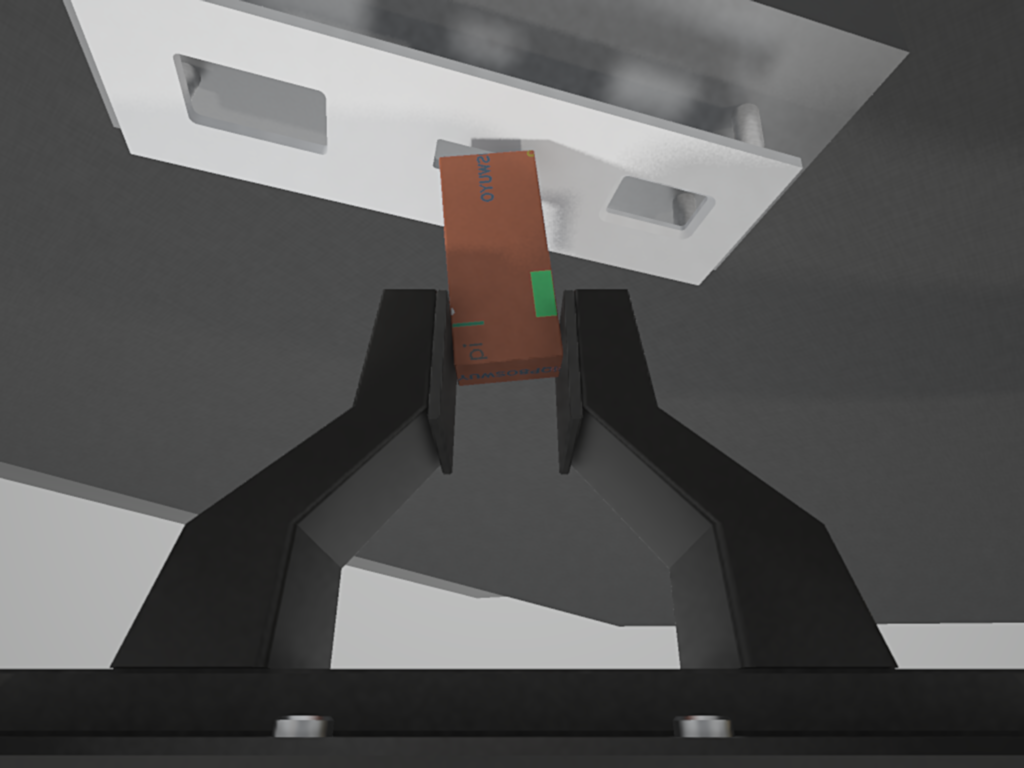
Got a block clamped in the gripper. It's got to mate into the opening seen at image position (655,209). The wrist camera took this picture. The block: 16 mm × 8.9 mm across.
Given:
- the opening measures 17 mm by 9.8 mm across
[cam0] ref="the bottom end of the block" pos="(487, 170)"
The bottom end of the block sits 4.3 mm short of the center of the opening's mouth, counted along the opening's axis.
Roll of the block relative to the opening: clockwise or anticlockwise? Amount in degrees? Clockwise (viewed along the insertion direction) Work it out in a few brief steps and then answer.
Across its leading end, its midline runs from (441, 174) to (533, 167)
Matched to the opening, that would run from (441, 166) to (531, 174)
So it's rolled about 14° anticlockwise
So: 14° anticlockwise

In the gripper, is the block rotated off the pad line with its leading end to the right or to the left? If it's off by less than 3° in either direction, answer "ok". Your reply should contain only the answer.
left

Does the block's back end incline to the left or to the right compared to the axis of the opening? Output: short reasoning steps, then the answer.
Leading end at (487, 170)
30 mm back along its center line: (504, 326)
If it were straight, that would be at (467, 314)
The difference has a component of 33.7 px to the right
At about 6.48 px/mm, that's 33.7 / 6.48 = 5.2 mm
Its back end leans asin(5.2 / 30) = 10° that way, so its leading end points to the left
So: right

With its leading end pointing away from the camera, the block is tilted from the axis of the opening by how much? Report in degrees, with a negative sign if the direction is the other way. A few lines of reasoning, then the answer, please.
If it were straight, the block would be seen about 43° from end-on
It's seen about 51° from end-on
Its back end leans 51 - 43 = 8° further from the camera, so its leading end points nearer to the camera
So: -8

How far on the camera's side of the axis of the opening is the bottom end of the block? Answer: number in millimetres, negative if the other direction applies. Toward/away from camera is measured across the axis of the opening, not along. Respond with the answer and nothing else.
13.0

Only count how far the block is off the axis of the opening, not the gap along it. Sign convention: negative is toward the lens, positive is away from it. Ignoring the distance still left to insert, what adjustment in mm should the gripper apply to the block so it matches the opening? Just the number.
13.0

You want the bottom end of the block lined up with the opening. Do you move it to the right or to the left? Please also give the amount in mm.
30.7 mm right

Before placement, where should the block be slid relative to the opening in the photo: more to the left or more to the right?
It should be slid more to the right.
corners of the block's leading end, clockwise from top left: (438, 156), (534, 149), (532, 183), (443, 190)
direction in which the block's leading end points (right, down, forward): [-0.10, -0.93, 0.35]
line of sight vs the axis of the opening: 46°
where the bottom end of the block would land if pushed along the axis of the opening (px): (489, 153)
